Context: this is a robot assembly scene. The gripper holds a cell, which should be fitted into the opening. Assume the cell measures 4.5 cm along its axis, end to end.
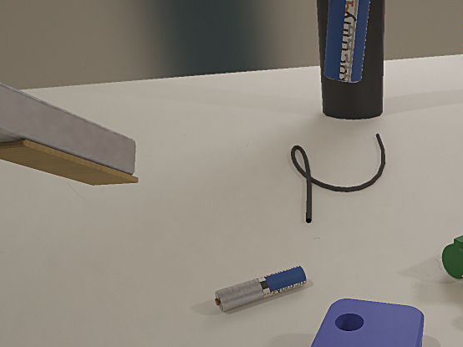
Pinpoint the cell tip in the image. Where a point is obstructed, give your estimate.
(342, 78)
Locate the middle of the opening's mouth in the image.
(349, 322)
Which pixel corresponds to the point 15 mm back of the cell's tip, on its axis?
(348, 16)
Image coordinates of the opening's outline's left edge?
(334, 322)
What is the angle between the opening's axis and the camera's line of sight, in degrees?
52.6°
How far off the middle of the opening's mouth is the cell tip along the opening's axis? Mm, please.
87.5 mm
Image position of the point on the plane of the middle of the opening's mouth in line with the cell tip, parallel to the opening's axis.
(349, 323)
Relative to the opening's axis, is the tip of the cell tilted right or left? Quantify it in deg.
Left, 7.4°
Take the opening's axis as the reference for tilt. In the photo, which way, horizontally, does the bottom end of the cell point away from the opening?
Left
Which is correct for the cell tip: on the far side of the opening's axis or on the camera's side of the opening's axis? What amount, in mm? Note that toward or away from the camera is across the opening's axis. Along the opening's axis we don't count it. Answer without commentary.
Camera's side, 1.2 mm
